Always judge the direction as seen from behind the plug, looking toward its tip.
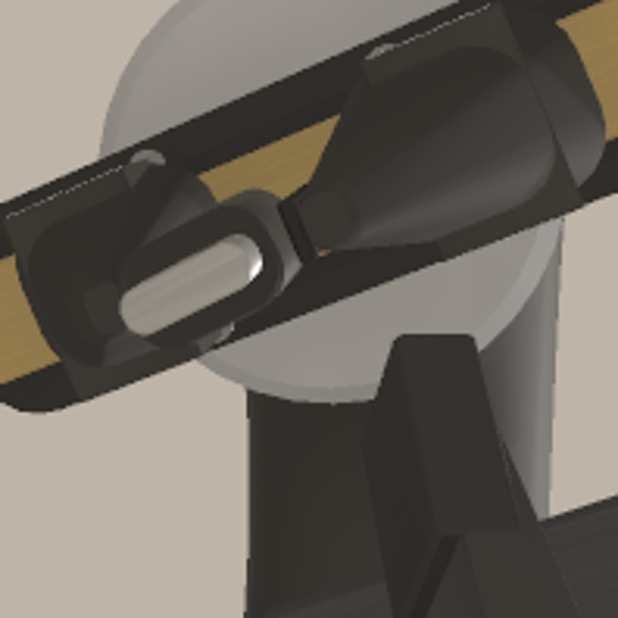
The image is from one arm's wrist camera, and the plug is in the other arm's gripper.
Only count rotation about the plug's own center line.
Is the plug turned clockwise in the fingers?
yes
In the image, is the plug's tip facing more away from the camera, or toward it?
toward
